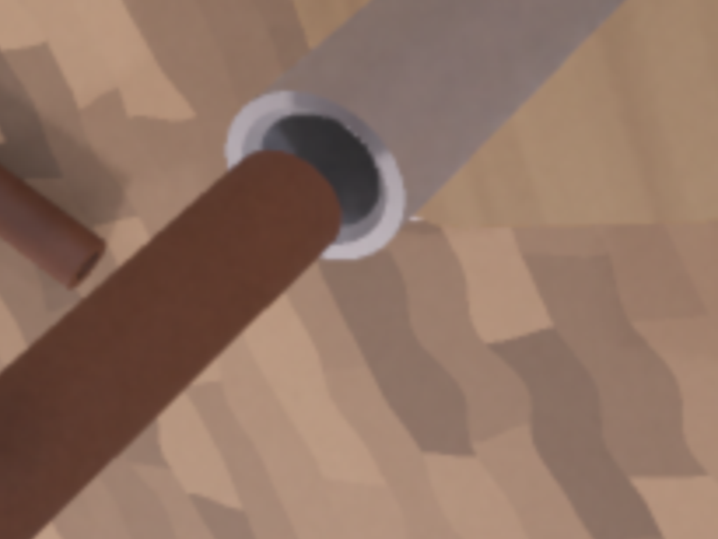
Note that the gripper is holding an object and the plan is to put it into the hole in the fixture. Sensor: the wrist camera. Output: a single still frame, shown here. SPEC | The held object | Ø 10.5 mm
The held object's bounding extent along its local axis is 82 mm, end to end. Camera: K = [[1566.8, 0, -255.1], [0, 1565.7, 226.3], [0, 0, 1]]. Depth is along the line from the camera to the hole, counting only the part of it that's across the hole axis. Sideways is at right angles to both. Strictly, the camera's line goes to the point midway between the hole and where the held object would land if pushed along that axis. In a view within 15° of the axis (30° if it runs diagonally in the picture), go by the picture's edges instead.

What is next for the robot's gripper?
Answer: It's lined up and straight, so guide it straight in.
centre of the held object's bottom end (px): (284, 203)
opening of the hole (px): (311, 177)
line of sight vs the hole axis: 43 degrees
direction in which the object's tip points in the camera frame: [0.70, -0.50, 0.51]
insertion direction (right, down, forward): [0.70, -0.50, 0.51]
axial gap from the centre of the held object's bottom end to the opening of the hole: 5 mm
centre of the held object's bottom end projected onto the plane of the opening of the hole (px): (312, 177)
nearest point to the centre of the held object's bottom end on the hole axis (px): (283, 203)
